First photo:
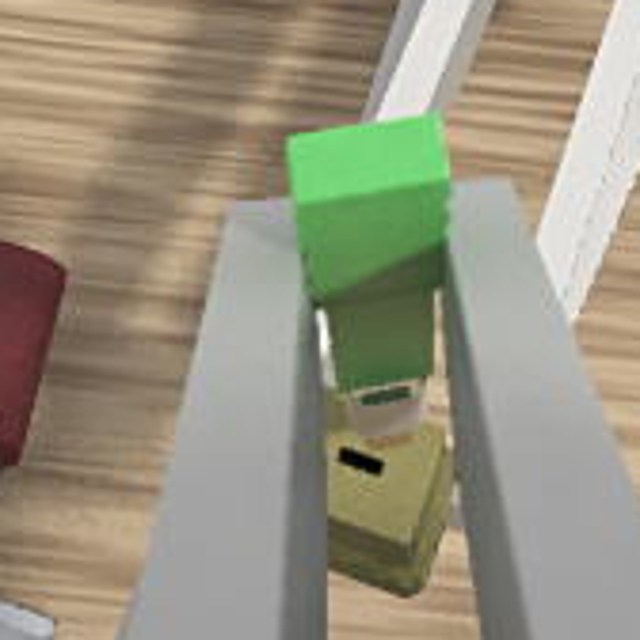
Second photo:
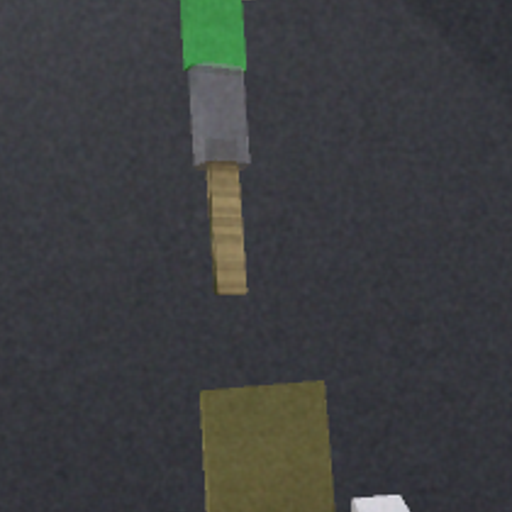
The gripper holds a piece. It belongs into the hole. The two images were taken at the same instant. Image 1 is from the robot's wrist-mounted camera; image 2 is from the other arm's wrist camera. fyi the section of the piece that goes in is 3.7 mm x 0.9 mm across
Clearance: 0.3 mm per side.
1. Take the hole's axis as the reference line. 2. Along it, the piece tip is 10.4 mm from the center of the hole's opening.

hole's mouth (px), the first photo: (360, 461)
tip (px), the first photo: (389, 442)
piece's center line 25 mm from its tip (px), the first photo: (383, 371)
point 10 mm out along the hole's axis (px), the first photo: (357, 438)
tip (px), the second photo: (230, 294)
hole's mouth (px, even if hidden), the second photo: (262, 388)
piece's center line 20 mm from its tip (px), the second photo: (218, 118)
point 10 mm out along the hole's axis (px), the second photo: (255, 296)
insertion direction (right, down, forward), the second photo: [0.09, 0.98, -0.20]
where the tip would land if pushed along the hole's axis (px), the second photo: (237, 390)
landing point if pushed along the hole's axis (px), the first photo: (391, 466)

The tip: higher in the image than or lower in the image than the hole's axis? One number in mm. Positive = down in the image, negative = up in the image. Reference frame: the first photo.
0.4

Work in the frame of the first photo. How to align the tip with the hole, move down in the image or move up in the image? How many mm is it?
0.4 mm up

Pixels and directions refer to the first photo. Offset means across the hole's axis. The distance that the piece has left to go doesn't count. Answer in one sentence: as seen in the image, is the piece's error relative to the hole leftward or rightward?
Its error is rightward.

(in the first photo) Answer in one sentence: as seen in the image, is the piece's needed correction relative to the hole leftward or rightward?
Its needed correction is leftward.

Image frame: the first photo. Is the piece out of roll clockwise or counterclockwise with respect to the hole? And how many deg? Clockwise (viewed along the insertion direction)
29 deg counterclockwise

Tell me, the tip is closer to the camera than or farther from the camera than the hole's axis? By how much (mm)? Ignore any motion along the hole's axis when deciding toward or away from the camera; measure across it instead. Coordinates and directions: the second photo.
0.4 mm closer
